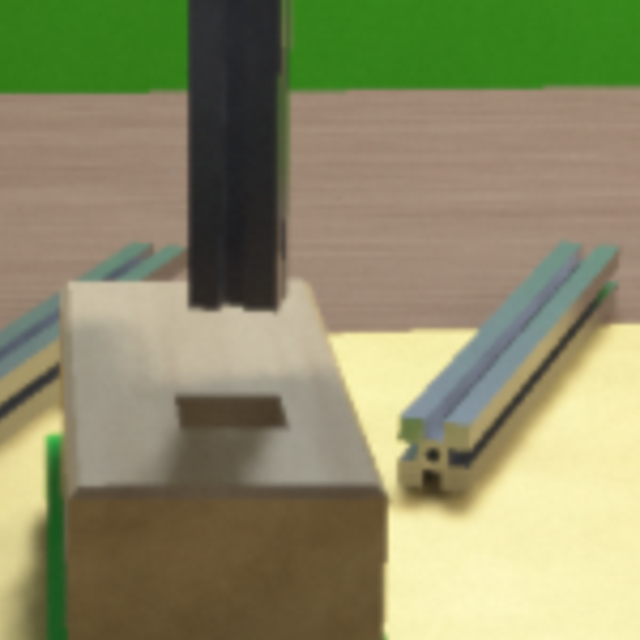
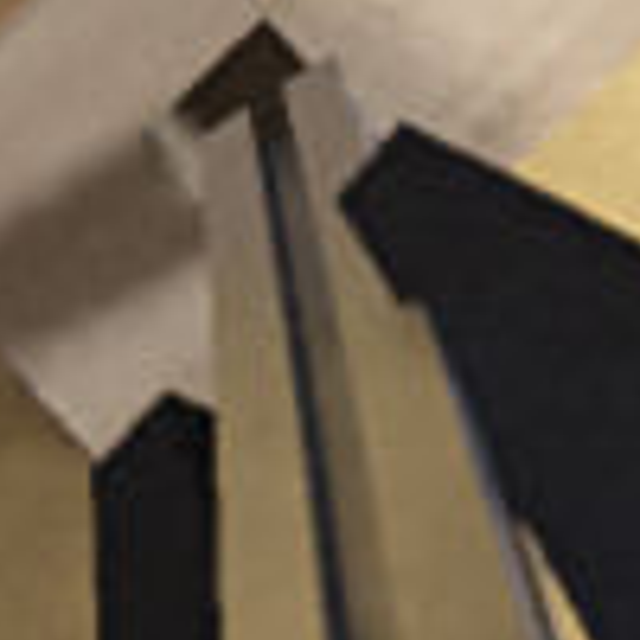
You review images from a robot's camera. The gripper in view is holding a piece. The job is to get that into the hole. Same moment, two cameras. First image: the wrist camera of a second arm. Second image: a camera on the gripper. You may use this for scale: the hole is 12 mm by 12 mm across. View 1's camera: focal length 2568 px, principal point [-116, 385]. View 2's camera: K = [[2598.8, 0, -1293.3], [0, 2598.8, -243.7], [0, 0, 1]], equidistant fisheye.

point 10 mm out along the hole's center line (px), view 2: [255, 182]
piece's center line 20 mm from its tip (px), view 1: [239, 124]

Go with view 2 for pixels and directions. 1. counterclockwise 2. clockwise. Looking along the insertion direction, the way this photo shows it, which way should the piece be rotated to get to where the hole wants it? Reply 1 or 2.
1

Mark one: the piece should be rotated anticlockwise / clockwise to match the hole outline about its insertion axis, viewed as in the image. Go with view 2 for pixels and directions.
anticlockwise
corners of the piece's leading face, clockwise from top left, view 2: [198, 139], [330, 52], [407, 187], [274, 272]

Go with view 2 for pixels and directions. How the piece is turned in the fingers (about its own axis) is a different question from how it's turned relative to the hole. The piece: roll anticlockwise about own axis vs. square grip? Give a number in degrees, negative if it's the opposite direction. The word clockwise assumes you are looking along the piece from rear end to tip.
-18.6
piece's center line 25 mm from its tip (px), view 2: [328, 266]
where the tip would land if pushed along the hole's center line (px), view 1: [236, 401]
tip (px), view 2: [303, 163]
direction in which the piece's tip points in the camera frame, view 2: [0.52, -0.07, 0.85]

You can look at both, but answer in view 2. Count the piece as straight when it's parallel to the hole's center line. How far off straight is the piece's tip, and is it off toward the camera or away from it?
3.6°, away from the camera

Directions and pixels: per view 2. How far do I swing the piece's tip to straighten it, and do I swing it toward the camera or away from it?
3.6°, toward the camera

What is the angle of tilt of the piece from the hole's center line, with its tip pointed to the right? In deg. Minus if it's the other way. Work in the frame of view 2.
-3.5

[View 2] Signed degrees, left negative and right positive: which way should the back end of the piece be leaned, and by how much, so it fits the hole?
-3.5°
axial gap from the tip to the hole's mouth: 11.7 mm
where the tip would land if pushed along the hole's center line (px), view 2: [304, 114]
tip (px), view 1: [238, 302]
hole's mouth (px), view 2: [258, 139]
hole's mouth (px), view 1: [230, 411]
